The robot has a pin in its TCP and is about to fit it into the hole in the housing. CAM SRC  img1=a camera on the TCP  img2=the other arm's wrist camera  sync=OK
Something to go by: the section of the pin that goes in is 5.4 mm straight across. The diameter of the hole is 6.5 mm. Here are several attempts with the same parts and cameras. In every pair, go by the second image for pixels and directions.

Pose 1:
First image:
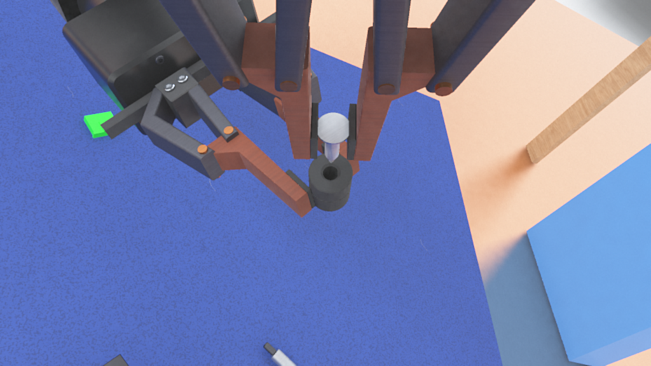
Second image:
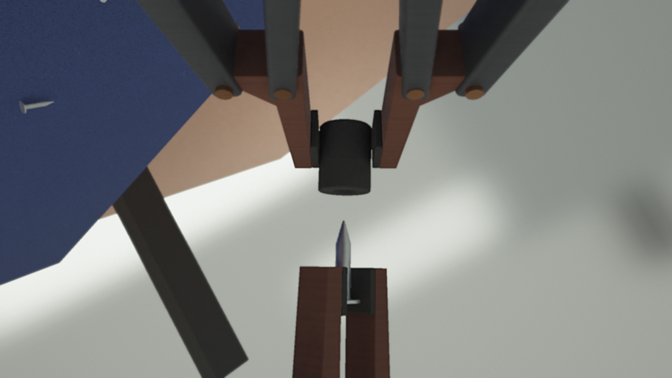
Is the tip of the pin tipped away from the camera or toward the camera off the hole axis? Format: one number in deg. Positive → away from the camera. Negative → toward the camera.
-0.2
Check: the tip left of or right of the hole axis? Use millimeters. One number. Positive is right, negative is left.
0
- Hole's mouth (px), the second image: (344, 191)
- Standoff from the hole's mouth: 10 mm

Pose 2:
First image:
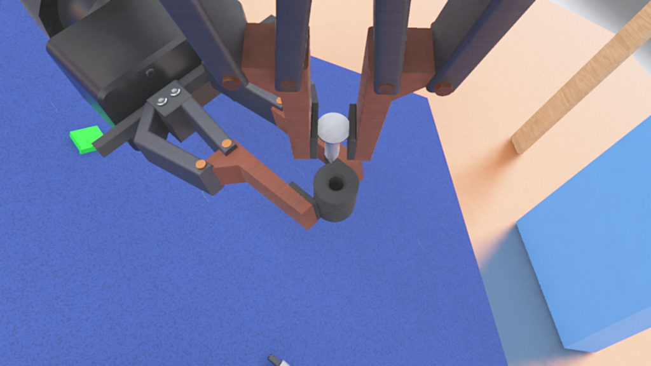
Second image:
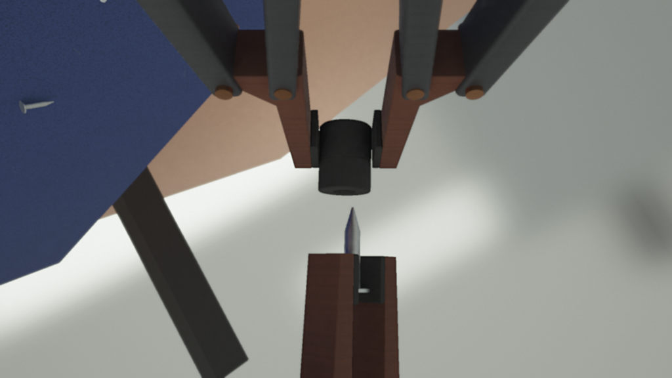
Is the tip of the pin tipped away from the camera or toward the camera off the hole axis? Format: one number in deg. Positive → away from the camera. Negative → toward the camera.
0.1
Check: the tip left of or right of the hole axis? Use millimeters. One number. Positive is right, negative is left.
3
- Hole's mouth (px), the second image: (344, 191)
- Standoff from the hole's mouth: 6 mm

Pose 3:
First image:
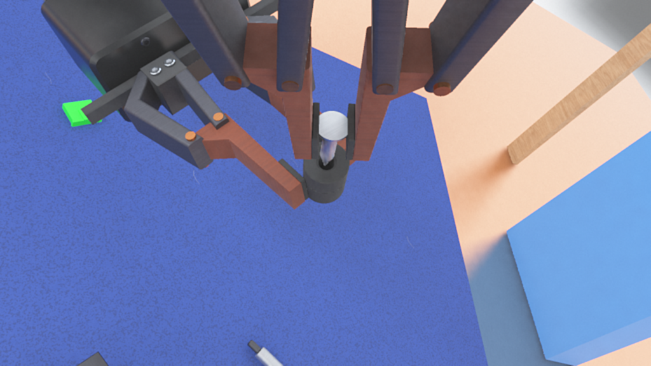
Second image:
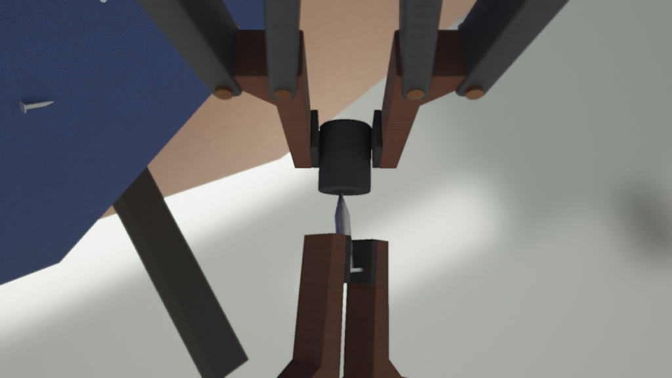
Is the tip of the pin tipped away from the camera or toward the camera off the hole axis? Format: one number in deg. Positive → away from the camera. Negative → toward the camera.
1.6
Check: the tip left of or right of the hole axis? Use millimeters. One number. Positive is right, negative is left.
-1
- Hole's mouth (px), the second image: (344, 191)
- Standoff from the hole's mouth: 0 mm

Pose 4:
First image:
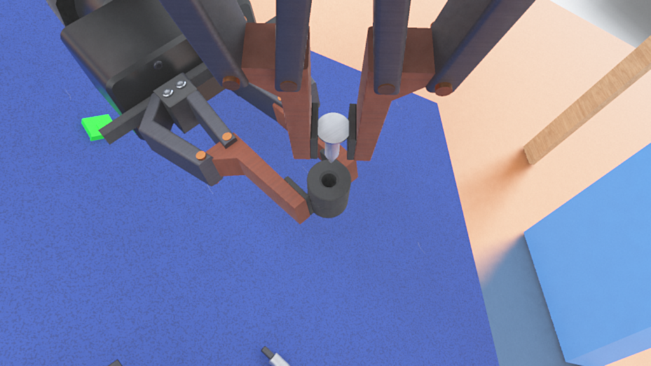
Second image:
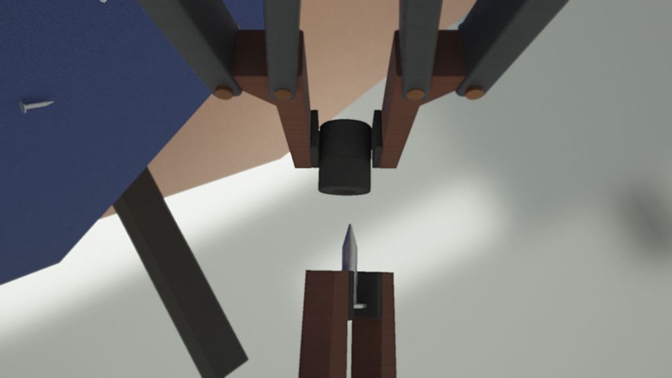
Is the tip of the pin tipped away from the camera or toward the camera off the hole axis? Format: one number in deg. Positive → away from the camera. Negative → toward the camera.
0.0
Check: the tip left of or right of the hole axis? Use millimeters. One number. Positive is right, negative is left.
2
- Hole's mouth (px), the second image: (344, 191)
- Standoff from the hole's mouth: 11 mm

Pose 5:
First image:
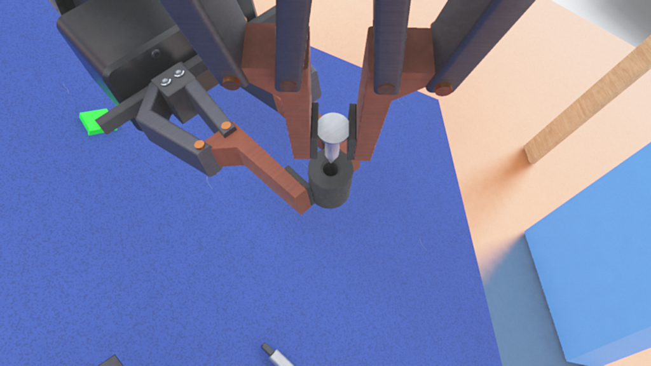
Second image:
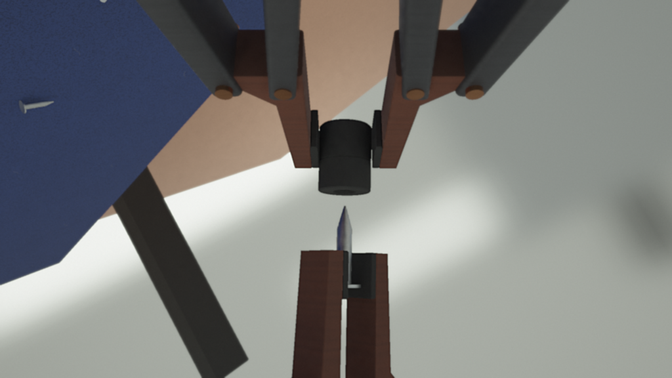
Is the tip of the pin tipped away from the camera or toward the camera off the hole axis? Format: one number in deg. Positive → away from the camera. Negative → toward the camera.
0.0
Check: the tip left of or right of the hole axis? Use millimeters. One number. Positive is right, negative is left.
0
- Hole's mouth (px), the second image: (344, 191)
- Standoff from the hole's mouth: 5 mm
